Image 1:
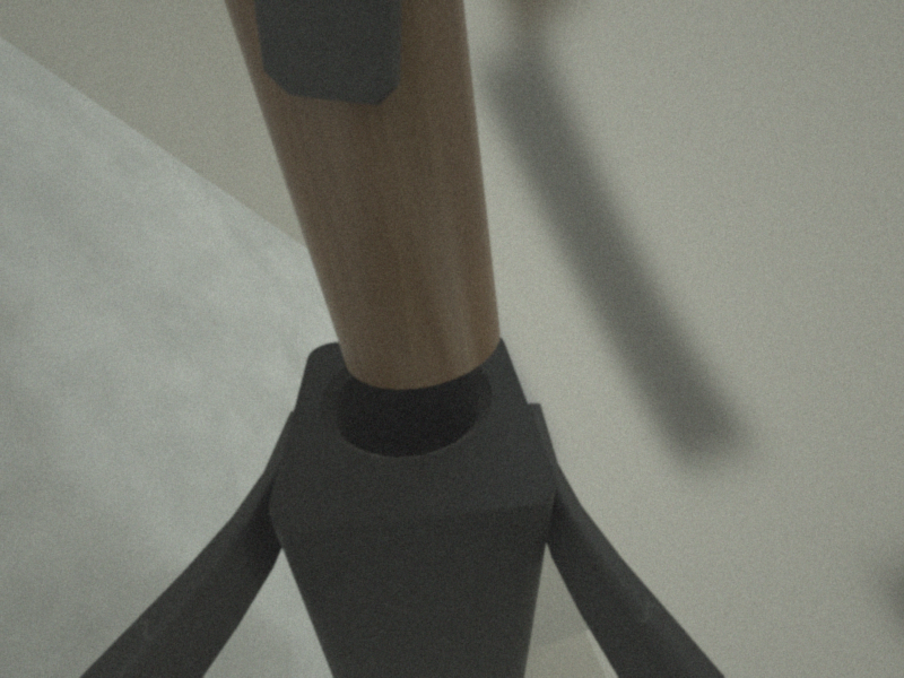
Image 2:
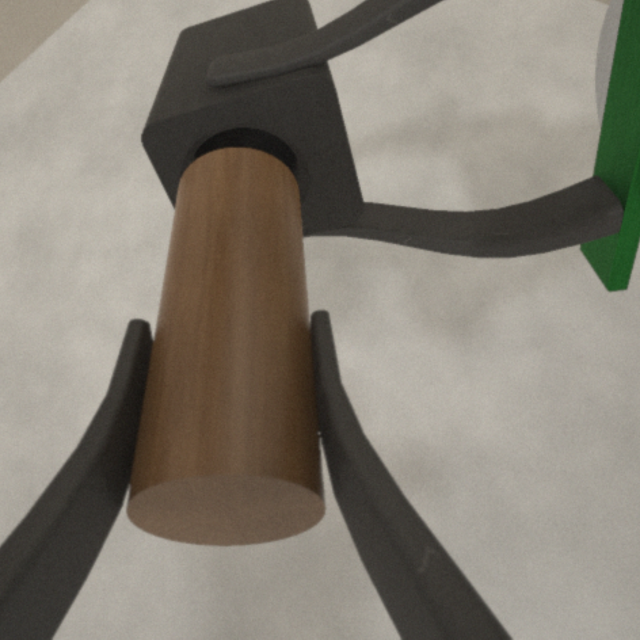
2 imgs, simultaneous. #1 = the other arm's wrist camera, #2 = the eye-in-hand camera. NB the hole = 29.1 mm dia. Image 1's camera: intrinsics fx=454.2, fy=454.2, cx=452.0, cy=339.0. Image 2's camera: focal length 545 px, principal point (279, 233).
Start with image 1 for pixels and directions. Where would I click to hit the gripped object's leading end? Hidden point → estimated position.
(422, 339)
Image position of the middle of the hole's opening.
(407, 392)
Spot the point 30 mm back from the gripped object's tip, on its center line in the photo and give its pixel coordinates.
(384, 167)
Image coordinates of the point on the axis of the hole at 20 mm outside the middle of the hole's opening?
(398, 302)
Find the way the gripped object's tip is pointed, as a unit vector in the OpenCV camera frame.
[0.15, 0.84, 0.52]
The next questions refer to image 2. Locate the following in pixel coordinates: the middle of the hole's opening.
(245, 183)
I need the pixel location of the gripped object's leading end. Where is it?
(239, 197)
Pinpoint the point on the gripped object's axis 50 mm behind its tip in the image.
(231, 389)
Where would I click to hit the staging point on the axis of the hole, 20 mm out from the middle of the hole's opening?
(243, 229)
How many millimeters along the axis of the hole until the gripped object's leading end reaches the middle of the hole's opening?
12.0 mm
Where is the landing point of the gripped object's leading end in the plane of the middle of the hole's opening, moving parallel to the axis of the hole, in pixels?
(240, 171)
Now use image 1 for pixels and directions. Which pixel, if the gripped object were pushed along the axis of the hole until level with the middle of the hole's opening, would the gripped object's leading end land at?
(425, 390)
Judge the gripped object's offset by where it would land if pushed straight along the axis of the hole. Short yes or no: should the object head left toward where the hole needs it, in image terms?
Yes
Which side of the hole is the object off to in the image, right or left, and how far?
Right, 3.6 mm
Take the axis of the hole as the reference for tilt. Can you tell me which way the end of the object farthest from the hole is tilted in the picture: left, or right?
Left
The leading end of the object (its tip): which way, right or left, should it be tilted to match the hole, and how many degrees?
Left, 7.2°
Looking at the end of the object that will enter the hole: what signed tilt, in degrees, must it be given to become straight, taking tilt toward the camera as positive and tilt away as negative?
-2.5°
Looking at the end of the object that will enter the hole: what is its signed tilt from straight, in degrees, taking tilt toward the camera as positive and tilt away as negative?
2.5°
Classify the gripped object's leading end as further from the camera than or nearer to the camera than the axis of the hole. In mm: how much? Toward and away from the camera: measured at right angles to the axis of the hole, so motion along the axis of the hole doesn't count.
Further, 0.1 mm
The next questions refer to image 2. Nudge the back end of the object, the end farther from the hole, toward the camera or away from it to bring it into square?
Toward the camera
